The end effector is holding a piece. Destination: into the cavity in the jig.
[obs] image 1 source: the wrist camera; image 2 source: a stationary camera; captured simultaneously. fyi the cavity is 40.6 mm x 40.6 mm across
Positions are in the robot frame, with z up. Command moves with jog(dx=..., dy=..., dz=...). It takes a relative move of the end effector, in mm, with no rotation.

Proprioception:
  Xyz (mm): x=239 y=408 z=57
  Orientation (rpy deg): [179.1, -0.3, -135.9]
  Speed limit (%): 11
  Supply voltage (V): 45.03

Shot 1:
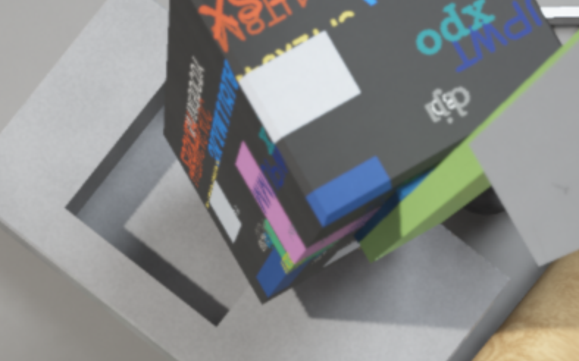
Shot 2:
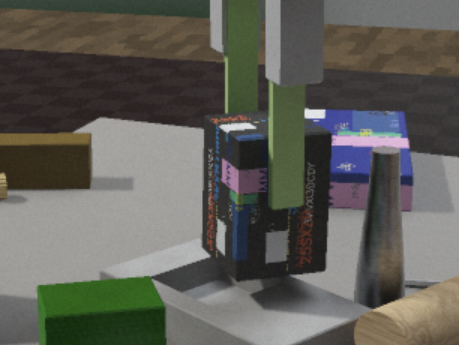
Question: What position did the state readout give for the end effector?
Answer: x=239 y=408 z=57
